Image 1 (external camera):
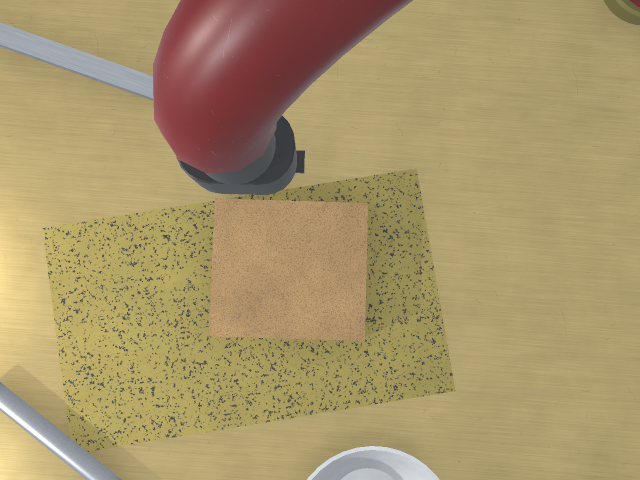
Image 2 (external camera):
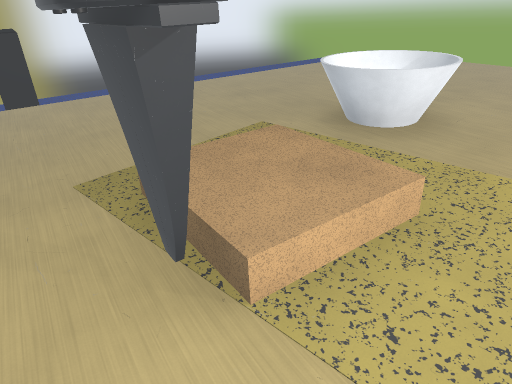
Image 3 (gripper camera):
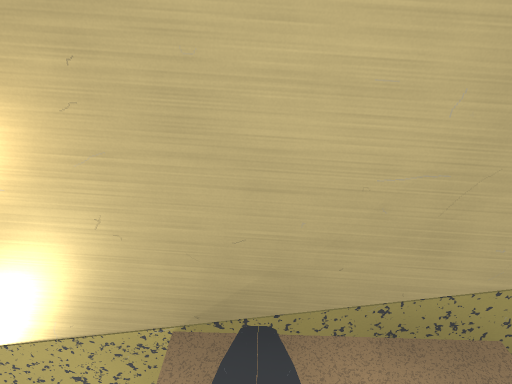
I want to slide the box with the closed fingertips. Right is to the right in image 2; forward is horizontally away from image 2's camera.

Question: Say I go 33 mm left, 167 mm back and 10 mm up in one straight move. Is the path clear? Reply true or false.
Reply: true
